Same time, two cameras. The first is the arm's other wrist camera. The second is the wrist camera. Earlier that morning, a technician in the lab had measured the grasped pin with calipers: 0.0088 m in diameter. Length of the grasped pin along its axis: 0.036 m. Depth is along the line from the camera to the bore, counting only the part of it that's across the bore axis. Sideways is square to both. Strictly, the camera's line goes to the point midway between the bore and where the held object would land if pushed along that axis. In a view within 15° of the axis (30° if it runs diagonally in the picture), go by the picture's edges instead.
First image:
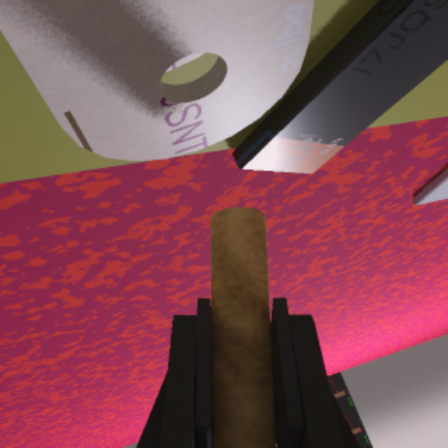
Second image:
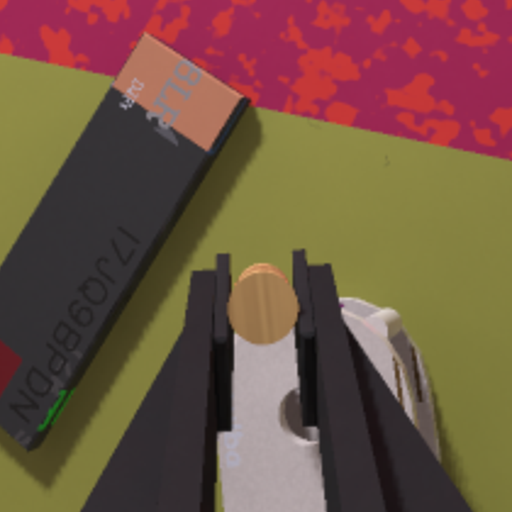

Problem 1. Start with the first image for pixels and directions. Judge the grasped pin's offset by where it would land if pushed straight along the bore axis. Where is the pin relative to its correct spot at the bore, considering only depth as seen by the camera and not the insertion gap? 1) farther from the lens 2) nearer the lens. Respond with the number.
1
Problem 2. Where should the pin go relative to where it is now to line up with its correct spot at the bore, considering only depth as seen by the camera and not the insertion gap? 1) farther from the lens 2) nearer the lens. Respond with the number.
2
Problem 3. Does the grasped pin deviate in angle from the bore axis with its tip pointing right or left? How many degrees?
right, 19°
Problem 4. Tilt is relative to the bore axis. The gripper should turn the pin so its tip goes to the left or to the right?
So the tip goes to the left.
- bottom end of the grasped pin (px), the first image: (238, 218)
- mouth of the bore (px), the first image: (193, 79)
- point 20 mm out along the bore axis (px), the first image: (248, 210)
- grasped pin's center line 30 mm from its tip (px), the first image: (243, 415)
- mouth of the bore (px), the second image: (305, 415)
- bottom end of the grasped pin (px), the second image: (262, 291)
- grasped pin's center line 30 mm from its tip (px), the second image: (262, 304)
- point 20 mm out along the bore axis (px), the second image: (267, 442)
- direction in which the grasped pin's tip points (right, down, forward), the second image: [-0.04, 0.21, 0.98]
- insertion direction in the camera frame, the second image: [0.29, 0.19, 0.94]
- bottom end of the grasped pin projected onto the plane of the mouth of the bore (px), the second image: (284, 286)
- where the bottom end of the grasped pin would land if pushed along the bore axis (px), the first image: (213, 156)
